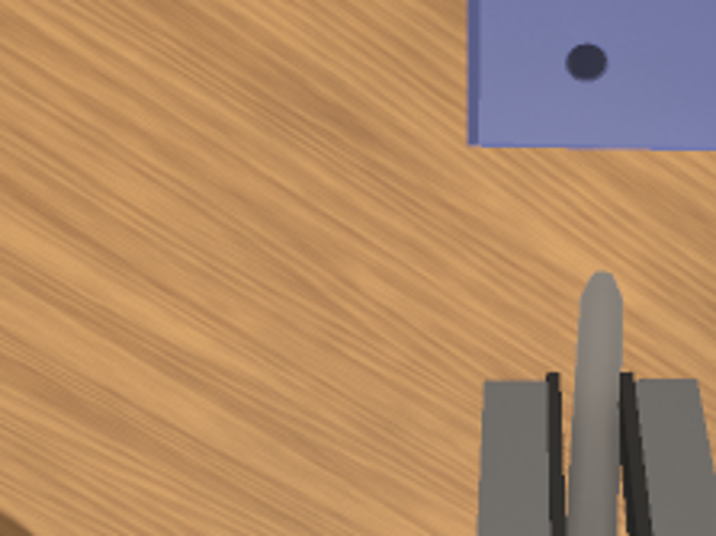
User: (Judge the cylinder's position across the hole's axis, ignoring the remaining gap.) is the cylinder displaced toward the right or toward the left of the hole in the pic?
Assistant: toward the left

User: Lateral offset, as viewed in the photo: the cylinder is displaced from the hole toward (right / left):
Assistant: Left

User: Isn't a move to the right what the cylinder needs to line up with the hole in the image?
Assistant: Yes

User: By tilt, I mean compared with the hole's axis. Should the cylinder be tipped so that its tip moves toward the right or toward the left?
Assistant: Its tip should move toward the left.

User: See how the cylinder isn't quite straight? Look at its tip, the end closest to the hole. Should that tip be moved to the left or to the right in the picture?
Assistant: Left

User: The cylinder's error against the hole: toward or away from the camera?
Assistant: Away

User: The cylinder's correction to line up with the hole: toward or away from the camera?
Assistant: Toward

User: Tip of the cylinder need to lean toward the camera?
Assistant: No

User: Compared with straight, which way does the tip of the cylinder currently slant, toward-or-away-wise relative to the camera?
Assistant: Toward the camera
